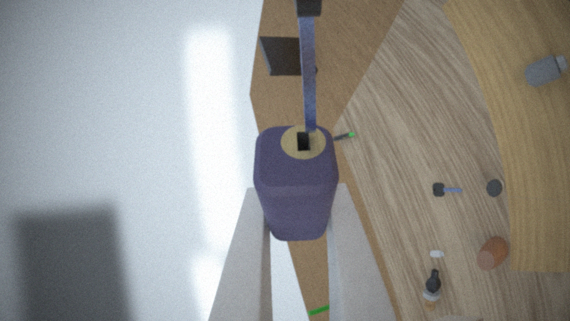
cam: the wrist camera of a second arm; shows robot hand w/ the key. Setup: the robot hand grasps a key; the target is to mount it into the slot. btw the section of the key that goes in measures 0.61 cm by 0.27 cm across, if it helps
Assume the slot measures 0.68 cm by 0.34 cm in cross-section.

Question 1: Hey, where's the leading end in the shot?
(309, 130)

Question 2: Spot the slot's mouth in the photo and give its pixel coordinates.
(303, 141)

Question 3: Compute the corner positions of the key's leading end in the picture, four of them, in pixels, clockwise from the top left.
(304, 128), (314, 128), (315, 132), (305, 133)

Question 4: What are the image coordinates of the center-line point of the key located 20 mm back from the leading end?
(307, 65)

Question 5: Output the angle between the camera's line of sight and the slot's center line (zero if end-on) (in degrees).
40°

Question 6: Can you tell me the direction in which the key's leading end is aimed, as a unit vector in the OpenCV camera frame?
[0.09, 0.61, 0.78]

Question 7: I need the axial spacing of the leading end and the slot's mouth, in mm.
1.5 mm

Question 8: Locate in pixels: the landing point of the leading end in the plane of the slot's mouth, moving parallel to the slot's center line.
(309, 134)

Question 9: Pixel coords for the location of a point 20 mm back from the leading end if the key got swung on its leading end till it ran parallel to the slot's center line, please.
(310, 66)

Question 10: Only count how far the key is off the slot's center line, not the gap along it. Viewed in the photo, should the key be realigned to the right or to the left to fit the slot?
Left

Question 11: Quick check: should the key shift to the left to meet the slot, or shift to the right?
It should shift to the left.

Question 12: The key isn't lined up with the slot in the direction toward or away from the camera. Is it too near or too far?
Too far

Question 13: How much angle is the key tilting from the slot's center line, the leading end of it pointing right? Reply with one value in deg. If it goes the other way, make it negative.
2

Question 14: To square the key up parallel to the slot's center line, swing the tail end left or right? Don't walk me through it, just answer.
right

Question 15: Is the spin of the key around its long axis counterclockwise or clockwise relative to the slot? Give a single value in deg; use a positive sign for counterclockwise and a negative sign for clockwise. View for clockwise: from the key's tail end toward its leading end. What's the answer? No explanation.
0

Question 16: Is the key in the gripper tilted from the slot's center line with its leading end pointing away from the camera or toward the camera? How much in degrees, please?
toward, 2°

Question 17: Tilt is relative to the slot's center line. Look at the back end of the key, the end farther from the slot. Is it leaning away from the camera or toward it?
Away

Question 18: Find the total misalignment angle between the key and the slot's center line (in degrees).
3°
